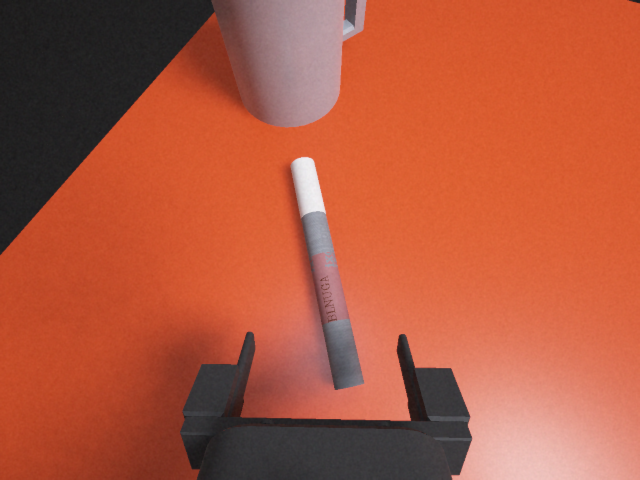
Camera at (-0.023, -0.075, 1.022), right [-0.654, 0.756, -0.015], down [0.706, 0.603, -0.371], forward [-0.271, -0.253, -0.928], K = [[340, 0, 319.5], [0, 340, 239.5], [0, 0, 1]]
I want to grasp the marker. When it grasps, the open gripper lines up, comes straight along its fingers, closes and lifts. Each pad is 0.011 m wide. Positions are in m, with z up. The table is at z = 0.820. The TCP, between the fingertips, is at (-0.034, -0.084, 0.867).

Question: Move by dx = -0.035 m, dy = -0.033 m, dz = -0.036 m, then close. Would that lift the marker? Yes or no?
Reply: Yes
